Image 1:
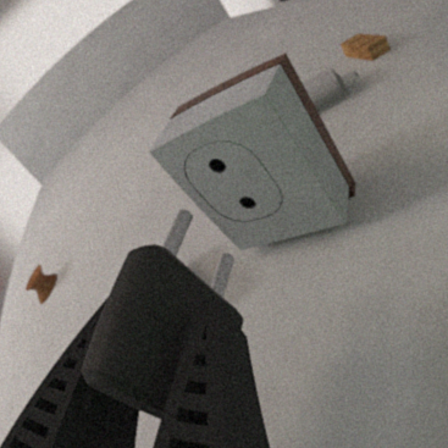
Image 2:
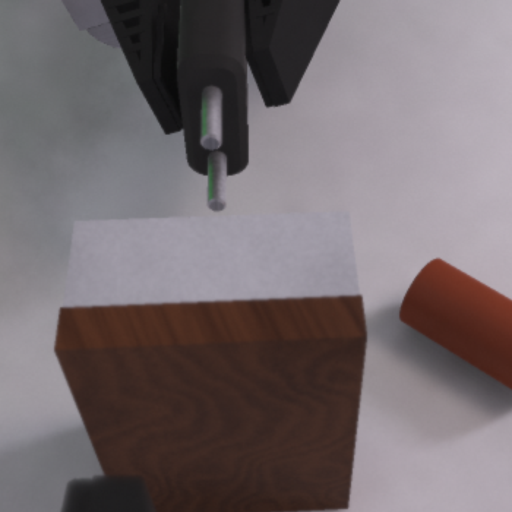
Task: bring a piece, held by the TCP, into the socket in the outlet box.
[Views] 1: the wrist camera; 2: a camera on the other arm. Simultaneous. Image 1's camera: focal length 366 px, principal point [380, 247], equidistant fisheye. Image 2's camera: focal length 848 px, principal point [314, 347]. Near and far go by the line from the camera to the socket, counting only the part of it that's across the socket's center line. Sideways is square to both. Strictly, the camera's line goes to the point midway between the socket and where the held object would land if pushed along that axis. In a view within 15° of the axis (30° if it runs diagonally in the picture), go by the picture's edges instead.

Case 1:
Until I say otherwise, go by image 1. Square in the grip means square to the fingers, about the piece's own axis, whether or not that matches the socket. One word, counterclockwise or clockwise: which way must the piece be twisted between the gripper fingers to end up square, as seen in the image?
clockwise

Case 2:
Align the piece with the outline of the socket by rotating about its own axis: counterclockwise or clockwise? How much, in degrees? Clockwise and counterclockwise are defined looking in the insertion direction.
clockwise, 1 degree

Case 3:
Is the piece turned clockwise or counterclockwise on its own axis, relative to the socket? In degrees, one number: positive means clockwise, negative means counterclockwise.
-1

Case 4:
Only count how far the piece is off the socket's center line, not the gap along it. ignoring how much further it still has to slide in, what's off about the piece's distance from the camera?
it's too close

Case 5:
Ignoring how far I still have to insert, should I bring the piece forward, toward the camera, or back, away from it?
I should bring it back.

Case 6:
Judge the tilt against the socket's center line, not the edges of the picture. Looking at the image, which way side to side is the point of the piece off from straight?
Right

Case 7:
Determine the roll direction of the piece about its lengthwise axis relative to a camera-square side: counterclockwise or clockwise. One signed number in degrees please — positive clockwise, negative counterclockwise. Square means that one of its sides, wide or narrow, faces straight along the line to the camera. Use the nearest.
35

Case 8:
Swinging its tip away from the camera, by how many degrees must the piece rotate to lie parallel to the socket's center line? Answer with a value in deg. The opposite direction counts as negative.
-1

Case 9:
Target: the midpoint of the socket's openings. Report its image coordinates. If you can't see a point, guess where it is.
[232, 185]

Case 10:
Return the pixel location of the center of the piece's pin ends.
[207, 236]

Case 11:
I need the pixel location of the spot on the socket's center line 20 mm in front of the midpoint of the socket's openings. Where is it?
[217, 229]

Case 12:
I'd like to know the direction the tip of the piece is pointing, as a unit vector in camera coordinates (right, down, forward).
[0.01, -0.77, 0.64]

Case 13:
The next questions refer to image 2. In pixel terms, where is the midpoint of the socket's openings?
[244, 303]

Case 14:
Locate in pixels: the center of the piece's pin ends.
[214, 176]

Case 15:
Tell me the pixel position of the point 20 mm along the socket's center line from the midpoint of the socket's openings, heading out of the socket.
[242, 232]

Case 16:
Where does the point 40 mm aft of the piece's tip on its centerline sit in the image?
[215, 58]

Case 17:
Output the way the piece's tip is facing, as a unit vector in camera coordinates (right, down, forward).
[0.06, 0.83, -0.55]

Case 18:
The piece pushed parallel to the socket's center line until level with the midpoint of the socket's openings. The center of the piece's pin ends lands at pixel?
[213, 281]

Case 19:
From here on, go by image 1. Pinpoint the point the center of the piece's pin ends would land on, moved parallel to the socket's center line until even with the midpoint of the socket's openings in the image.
[234, 165]

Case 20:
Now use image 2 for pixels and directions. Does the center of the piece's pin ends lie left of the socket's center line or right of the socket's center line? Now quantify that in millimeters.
left, 6.2 mm

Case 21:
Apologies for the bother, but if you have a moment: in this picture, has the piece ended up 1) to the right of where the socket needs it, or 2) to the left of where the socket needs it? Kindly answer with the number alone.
2
